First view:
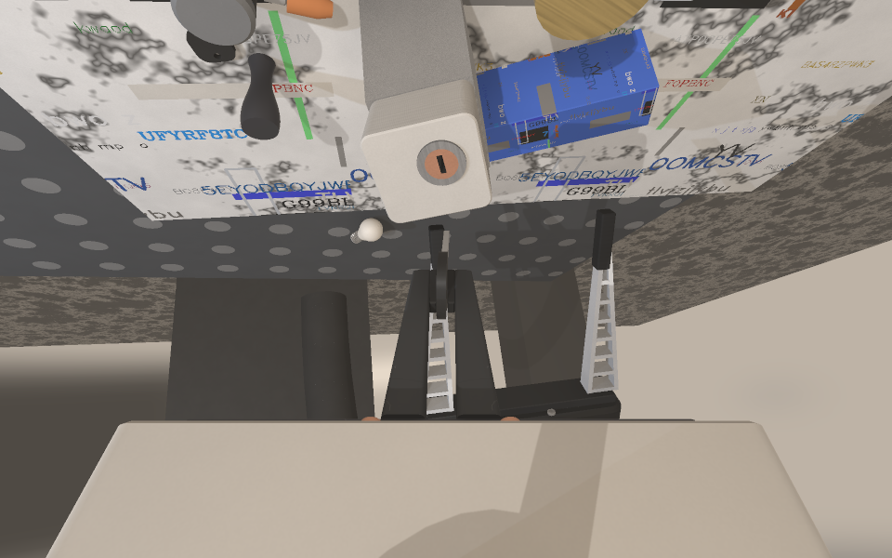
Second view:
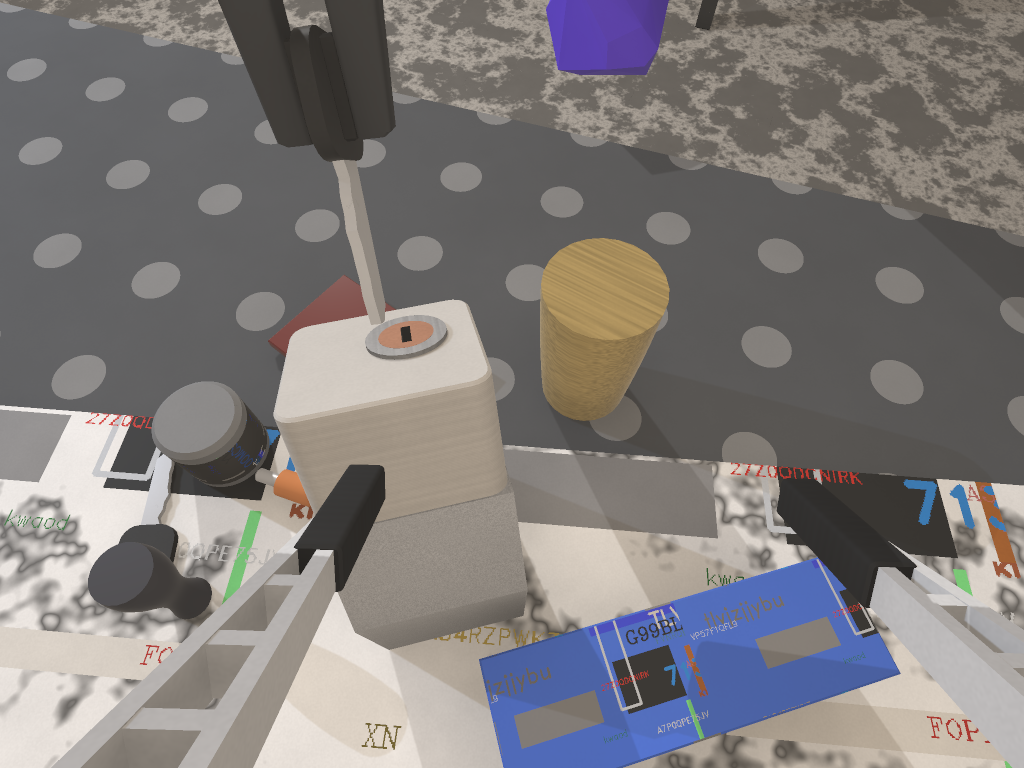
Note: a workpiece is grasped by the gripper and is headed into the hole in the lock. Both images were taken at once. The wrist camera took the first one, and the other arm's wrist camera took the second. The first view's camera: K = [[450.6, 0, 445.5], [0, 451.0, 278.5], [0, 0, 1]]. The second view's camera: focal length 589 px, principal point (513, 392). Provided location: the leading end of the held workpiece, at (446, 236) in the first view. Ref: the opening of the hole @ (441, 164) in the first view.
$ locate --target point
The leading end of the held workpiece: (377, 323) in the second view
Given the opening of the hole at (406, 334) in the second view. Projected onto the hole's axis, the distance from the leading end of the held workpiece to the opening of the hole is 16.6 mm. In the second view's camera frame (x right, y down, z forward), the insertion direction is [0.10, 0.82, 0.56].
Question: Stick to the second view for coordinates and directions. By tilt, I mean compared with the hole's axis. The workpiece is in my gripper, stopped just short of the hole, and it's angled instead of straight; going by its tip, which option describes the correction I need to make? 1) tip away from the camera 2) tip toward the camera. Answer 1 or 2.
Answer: 1

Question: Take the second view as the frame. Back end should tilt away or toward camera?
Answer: toward

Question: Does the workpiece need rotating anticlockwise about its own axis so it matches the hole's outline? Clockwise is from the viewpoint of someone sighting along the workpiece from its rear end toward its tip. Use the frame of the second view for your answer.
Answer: yes

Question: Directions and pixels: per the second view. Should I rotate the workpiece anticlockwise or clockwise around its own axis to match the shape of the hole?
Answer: anticlockwise

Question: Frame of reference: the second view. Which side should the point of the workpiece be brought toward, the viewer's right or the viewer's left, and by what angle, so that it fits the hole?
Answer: The viewer's right, 2.3°

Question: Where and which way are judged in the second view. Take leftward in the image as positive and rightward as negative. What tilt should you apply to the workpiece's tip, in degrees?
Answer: -2.3°

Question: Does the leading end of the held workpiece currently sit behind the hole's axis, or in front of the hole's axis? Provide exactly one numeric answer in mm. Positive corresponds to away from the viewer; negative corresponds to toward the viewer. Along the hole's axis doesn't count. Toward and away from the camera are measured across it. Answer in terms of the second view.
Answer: -25.0
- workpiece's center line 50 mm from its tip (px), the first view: (441, 297)
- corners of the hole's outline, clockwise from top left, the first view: (436, 156), (441, 154), (446, 172), (441, 173)
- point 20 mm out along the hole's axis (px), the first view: (441, 191)
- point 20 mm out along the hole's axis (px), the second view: (388, 260)
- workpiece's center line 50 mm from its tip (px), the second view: (319, 45)
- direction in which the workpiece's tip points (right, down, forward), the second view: [0.13, 0.93, 0.33]
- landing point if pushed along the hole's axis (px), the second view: (395, 389)
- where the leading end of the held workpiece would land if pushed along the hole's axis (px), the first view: (446, 213)
